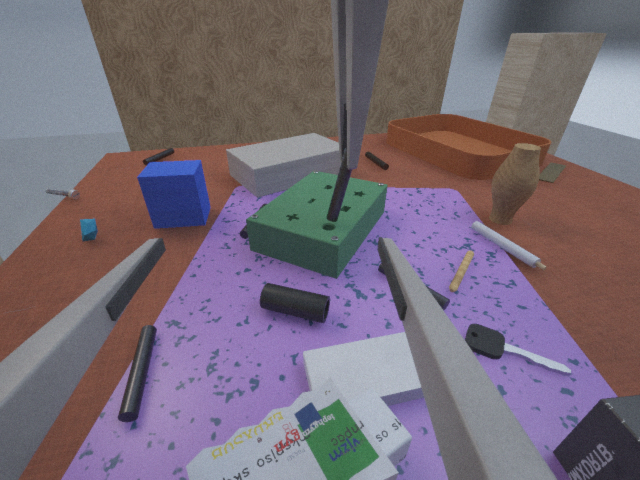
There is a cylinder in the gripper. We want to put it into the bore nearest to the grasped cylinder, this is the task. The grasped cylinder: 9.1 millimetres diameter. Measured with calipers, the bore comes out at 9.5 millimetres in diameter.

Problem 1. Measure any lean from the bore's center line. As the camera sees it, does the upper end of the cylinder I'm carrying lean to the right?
Yes
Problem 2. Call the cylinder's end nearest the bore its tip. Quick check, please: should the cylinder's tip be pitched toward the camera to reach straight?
No
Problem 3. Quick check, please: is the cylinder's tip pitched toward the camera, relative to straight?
Yes
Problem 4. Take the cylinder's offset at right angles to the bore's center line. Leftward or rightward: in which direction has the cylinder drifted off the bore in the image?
Rightward
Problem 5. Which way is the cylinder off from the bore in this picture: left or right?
right
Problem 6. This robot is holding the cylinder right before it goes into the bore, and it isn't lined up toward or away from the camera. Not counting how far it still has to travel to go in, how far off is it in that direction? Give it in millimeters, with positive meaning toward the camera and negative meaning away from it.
-3.7 mm
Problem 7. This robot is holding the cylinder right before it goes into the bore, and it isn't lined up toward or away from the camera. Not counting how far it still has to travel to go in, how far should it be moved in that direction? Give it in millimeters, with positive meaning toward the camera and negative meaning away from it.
+3.7 mm
